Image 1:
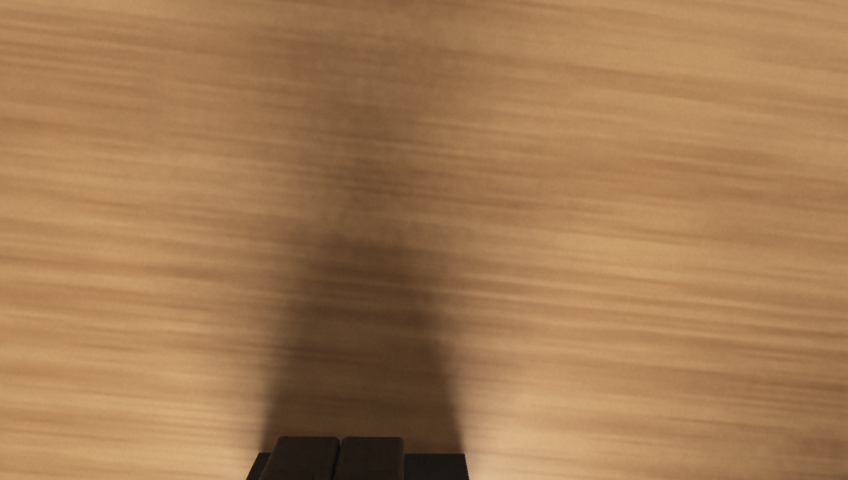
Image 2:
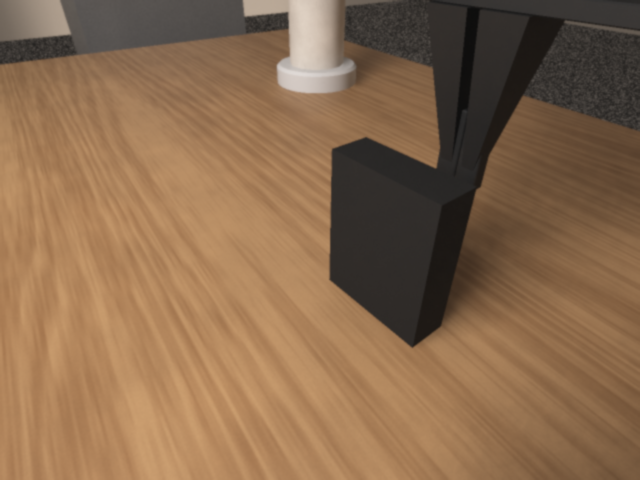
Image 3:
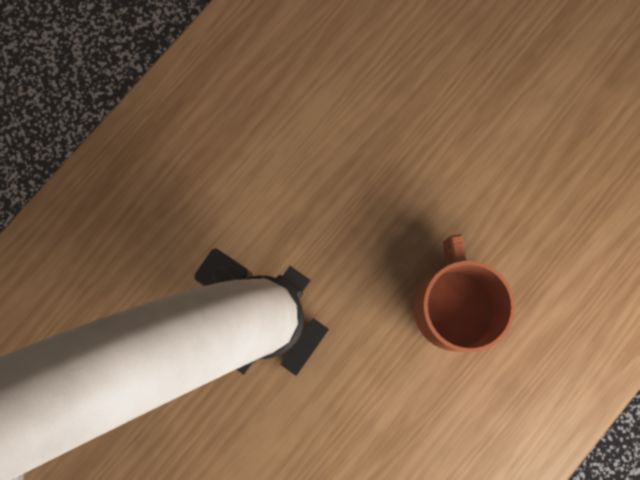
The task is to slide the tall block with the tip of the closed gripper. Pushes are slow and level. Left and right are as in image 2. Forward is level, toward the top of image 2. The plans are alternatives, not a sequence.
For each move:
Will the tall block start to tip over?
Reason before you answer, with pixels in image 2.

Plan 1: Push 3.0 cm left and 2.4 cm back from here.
Center of mass: (389, 242)
Path: (457, 181) to (398, 210)
The push is 5.1 cm up, and the edge of the base is 1.0 cm past the center of mass.
Tipping takes table friction over about 0.2, and most tables have more.
Answer: Yes.

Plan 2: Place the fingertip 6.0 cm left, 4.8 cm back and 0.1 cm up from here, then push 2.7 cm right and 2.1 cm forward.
Center of mass: (389, 242)
Path: (324, 243) to (391, 210)
The push is 5.2 cm up, and the edge of the base is 1.0 cm past the center of mass.
Tipping takes table friction over about 0.2, and most tables have more.
Answer: Yes.

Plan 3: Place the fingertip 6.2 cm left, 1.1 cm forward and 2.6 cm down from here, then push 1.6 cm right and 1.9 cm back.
Center of mass: (389, 242)
Path: (320, 215) to (352, 237)
The push is 2.5 cm up, and the edge of the base is 2.8 cm past the center of mass.
Tipping takes table friction over about 1.1, and most tables have less.
Answer: No.

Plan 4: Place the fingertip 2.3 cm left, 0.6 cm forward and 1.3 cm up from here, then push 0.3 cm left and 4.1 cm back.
Center of mass: (389, 242)
Path: (408, 147) to (419, 194)
The push is 6.4 cm up, and the edge of the base is 1.1 cm past the center of mass.
Tipping takes table friction over about 0.2, and most tables have more.
Answer: Yes.

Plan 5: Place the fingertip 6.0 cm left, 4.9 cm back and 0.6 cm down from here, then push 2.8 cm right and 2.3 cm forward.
Center of mass: (389, 242)
Path: (325, 259) to (393, 224)
The push is 4.5 cm up, and the edge of the base is 1.0 cm past the center of mass.
Tipping takes table friction over about 0.2, and most tables have more.
Answer: Yes.
